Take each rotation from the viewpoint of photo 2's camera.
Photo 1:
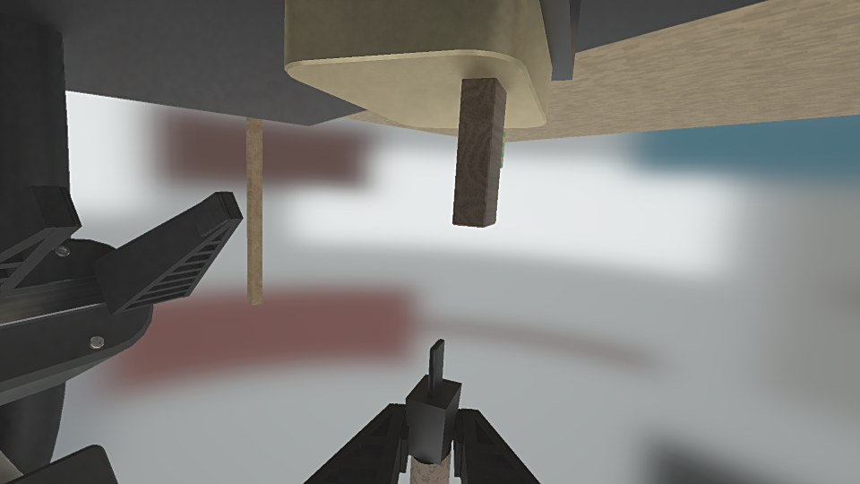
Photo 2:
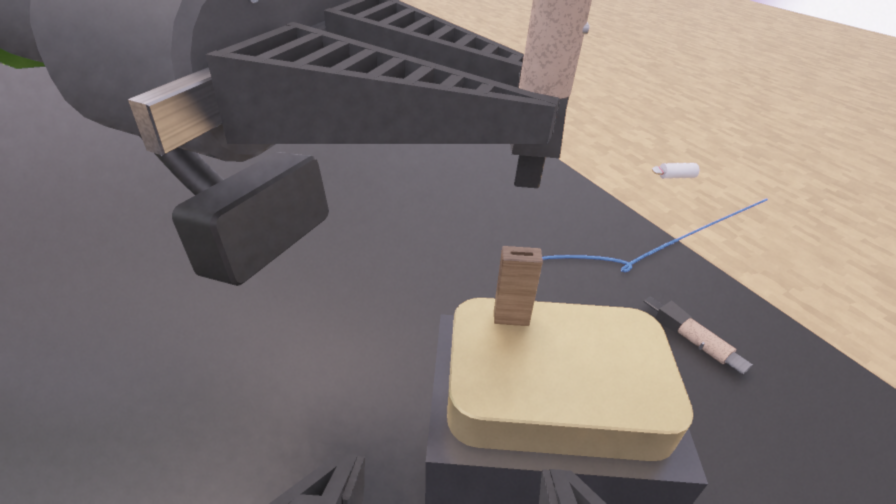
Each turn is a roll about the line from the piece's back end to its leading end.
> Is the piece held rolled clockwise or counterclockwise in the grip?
Counterclockwise
